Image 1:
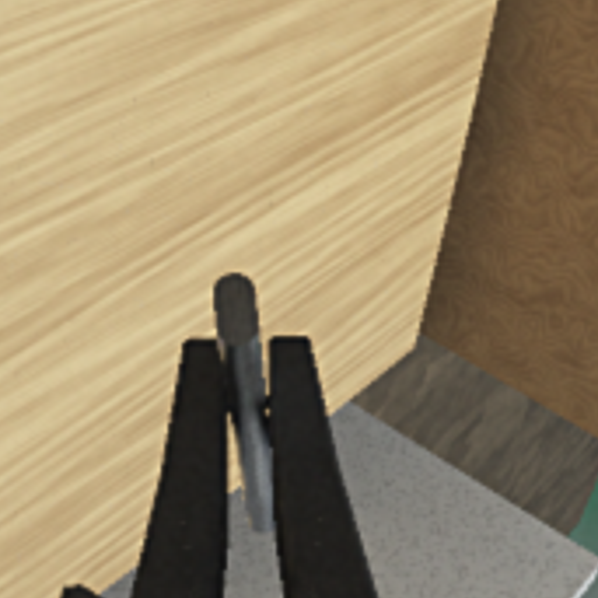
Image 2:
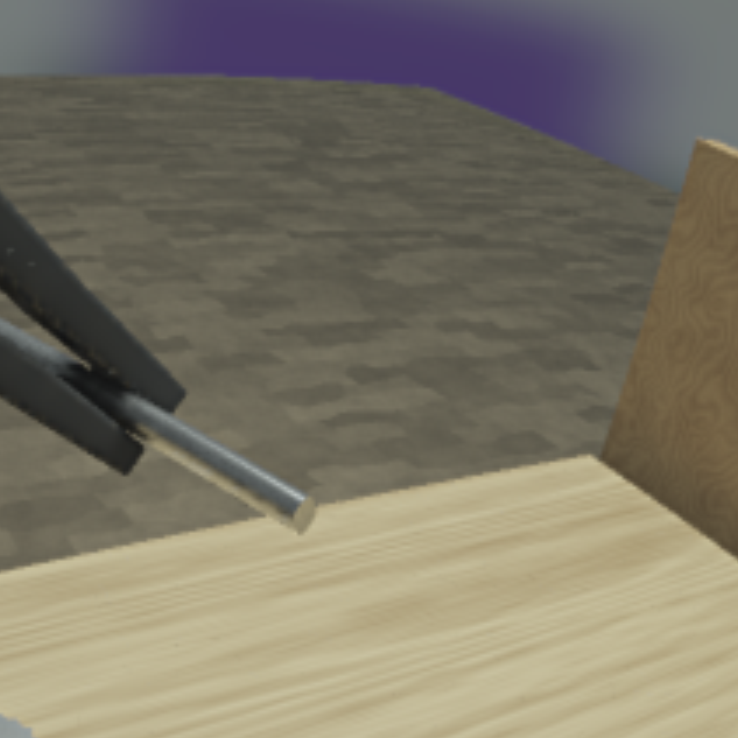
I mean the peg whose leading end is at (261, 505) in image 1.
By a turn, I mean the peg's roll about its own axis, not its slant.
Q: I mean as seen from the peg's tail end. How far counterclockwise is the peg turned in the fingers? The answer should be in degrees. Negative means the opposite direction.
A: +4

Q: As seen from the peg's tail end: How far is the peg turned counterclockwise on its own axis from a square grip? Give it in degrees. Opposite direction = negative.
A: +4
